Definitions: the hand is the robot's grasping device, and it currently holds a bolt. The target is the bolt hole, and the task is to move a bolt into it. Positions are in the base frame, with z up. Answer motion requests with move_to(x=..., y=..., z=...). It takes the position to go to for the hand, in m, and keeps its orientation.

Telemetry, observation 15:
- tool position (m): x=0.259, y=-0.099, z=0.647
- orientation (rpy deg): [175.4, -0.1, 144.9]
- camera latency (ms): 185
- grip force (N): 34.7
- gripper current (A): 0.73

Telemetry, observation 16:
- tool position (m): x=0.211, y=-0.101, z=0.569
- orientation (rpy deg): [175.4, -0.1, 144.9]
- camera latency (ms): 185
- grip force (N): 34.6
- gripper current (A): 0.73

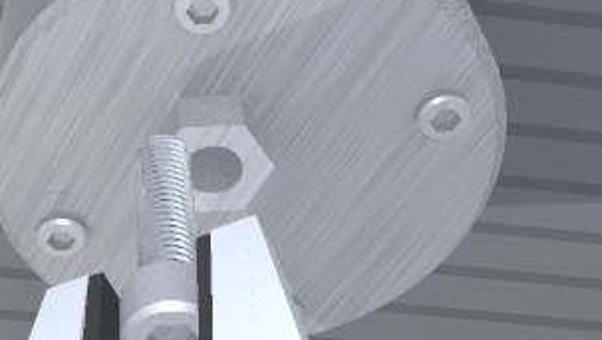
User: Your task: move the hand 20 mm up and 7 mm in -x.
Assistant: move_to(x=0.204, y=-0.101, z=0.589)
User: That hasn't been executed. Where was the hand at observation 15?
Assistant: x=0.259, y=-0.099, z=0.647
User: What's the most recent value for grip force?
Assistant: 34.6 N
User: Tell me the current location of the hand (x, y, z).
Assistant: x=0.211, y=-0.101, z=0.569
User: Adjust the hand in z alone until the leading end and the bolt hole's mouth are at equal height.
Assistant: move_to(x=0.211, y=-0.101, z=0.562)
